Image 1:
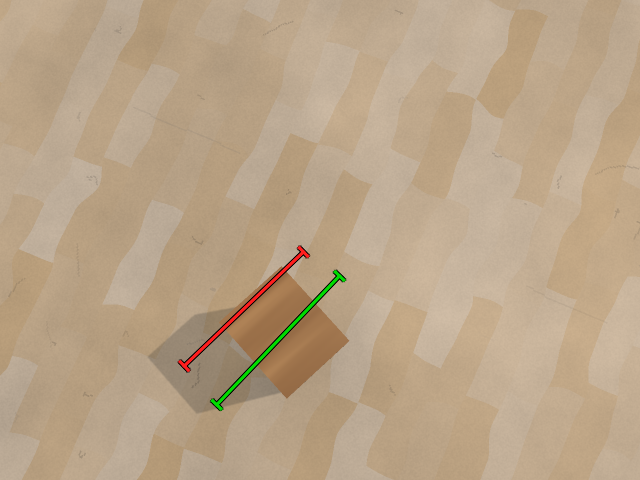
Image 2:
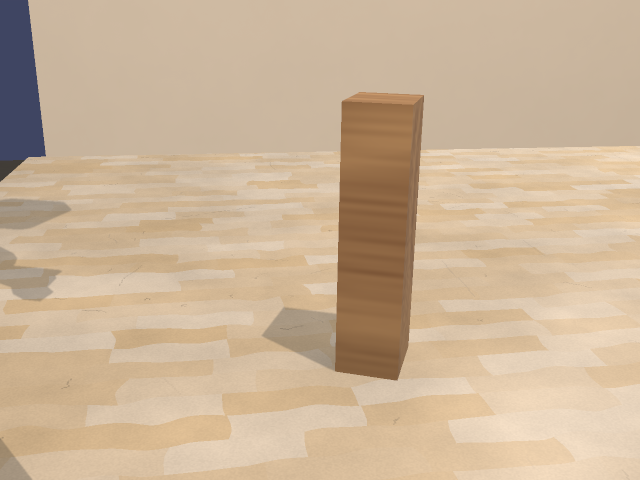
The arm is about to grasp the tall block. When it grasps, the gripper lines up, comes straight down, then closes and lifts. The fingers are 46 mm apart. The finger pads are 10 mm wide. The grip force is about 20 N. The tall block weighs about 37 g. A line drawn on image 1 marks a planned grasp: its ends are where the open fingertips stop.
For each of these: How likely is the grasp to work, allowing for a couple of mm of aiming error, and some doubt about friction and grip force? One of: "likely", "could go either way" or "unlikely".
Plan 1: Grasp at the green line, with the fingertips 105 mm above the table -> unlikely
